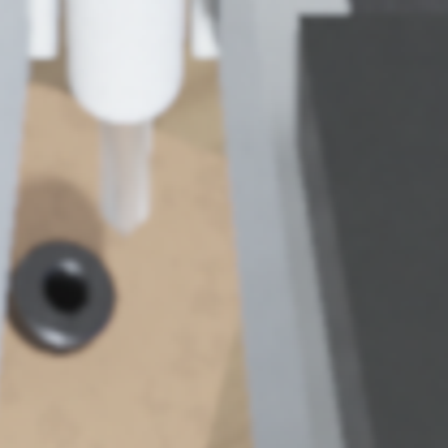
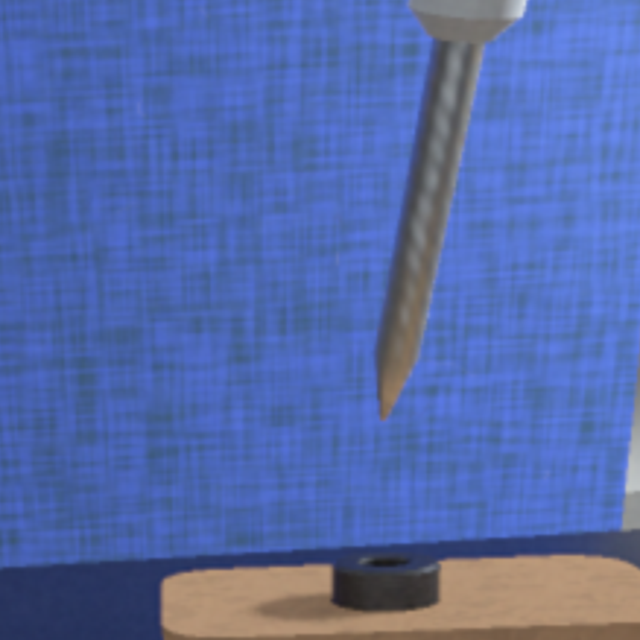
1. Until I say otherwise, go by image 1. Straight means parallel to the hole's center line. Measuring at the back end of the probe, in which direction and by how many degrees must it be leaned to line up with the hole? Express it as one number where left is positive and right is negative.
-19°
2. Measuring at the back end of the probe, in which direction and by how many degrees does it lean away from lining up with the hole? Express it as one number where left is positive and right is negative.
+19°
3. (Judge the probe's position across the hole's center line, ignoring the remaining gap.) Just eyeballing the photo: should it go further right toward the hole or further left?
It should go further left.
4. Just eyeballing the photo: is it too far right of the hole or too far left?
It's too far right.
